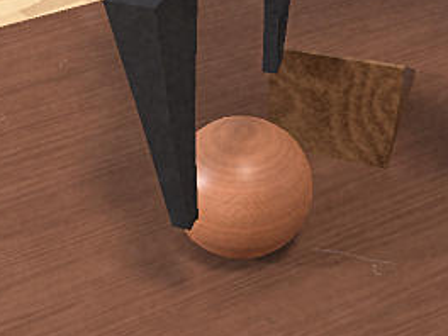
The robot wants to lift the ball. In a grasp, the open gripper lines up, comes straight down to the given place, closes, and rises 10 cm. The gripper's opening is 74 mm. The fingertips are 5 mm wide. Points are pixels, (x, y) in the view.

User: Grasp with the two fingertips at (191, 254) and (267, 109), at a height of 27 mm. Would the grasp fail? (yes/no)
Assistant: no
